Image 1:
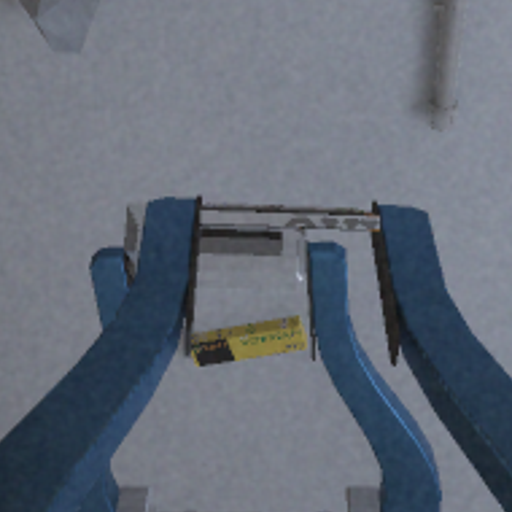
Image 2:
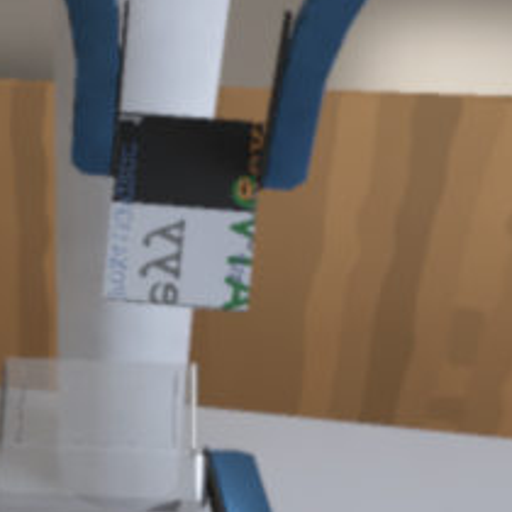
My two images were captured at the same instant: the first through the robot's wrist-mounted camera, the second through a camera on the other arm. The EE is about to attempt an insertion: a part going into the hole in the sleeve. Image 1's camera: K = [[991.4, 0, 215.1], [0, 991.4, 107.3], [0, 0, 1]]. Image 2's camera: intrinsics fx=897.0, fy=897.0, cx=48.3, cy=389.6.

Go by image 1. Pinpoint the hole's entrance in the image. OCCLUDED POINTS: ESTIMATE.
(211, 229)
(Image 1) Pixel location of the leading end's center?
(279, 211)
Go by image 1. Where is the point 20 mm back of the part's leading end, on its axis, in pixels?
(285, 216)
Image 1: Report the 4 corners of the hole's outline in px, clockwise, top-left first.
(142, 219), (282, 223), (281, 239), (141, 235)
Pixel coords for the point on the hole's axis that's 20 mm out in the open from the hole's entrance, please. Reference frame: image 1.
(202, 197)
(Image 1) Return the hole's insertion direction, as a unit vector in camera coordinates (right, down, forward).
[0.07, 0.37, 0.93]
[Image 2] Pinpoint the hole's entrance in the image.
(99, 370)
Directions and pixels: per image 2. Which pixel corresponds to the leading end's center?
(174, 305)
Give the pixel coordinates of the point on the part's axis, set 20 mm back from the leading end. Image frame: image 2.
(185, 188)
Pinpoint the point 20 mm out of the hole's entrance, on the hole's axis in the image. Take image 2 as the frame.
(103, 262)
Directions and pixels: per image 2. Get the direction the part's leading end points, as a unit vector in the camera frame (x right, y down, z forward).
[-0.10, 0.99, -0.04]
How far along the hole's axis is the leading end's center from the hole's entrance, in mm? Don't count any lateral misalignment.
12.4 mm
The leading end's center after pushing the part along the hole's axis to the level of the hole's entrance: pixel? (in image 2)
(173, 373)
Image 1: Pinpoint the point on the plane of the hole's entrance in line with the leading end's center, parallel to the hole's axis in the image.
(279, 230)
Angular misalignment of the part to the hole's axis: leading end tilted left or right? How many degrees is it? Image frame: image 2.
3.9 degrees left
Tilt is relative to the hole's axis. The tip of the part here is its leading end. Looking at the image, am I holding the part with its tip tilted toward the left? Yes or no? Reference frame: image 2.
Yes
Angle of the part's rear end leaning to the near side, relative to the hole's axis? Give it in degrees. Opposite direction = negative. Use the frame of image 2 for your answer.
17.3
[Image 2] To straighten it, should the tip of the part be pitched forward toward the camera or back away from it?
The tip should be pitched forward toward the camera.
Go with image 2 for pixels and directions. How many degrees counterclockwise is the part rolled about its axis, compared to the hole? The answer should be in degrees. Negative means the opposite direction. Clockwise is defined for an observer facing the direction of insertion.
0.0
